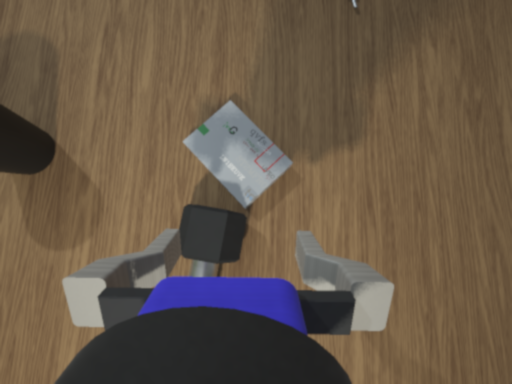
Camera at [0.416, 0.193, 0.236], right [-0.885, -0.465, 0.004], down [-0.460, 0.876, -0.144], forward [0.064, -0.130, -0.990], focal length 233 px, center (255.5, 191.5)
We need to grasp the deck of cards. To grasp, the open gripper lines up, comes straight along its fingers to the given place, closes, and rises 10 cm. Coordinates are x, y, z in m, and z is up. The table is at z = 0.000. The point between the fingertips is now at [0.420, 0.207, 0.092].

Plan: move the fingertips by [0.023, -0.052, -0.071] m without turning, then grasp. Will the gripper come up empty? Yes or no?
Yes

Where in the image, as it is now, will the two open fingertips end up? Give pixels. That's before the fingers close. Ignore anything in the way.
[211, 176] and [285, 177]

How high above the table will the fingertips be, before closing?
0.020 m

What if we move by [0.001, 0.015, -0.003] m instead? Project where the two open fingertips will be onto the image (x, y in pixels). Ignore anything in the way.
[168, 262] and [282, 264]

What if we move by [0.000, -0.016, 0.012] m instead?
[187, 218] and [311, 220]
